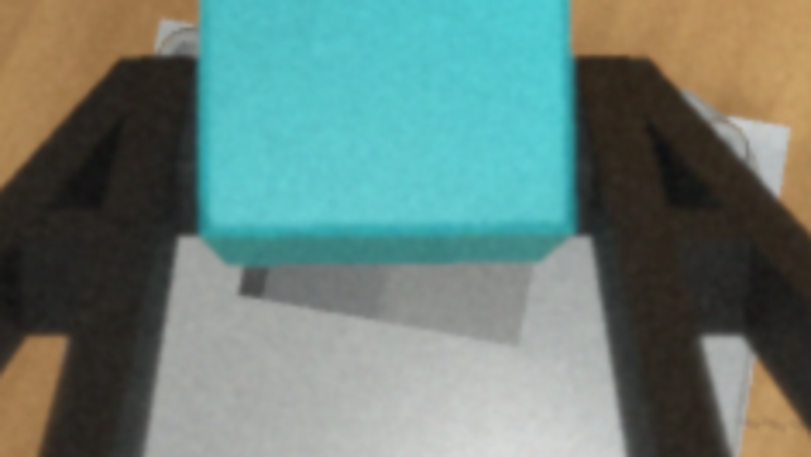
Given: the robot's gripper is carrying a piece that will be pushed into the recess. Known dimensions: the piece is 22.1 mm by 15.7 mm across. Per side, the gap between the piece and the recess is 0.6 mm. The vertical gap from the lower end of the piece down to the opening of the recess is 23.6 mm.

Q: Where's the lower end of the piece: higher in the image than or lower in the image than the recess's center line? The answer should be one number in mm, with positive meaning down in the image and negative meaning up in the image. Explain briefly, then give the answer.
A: Bottom at x=381, y=155, recess at x=396, y=219
Gap along the axis ≈ 23.6 mm
Pushed straight in, it lands at x=399, y=205
Its miss has a component of 14.1 px up in the image
Scale that way ≈ 12.05 px/mm
Offset = 14.1 / 12.05 = 1.2 mm
Answer: -1.2

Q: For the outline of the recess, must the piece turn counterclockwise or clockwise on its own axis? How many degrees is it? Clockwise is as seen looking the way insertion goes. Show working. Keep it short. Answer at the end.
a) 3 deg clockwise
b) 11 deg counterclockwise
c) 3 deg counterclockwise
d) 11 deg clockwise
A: Across its bottom, its midline runs from x=236, y=156 to x=527, y=154
Matched to the recess, that would run from x=239, y=128 to x=525, y=182
So it's rolled about 11° counterclockwise
Answer: d

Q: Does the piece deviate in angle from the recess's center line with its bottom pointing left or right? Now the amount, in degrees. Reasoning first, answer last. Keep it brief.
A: Bottom at x=381, y=155
20 mm back along its center line: x=384, y=119
If it were straight, that would be at x=362, y=99
The difference has a component of 22.0 px right
At about 15.93 px/mm, that's 22.0 / 15.93 = 1.4 mm
Its upper end leans asin(1.4 / 20) = 4° that way, so its bottom points left
Answer: left, 4 deg

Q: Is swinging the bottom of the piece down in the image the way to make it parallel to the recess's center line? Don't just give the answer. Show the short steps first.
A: Bottom at x=381, y=155
20 mm back along its center line: x=384, y=119
If it were straight, that would be at x=362, y=99
The difference has a component of 19.5 px down in the image
At about 15.65 px/mm, that's 19.5 / 15.65 = 1.2 mm
Its upper end leans asin(1.2 / 20) = 3° that way, so its bottom points up in the image
Answer: yes

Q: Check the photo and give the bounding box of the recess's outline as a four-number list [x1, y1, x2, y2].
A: [237, 96, 554, 347]

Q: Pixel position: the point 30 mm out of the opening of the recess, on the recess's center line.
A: x=373, y=155

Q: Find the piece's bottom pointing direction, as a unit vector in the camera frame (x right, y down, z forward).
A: [-0.01, 0.15, 0.99]

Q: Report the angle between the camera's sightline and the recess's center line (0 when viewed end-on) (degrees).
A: 9 deg

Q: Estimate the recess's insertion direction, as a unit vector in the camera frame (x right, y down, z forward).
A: [0.06, 0.21, 0.98]

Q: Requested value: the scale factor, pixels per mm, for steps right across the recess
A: 12.2

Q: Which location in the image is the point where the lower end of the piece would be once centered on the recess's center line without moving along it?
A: x=378, y=171
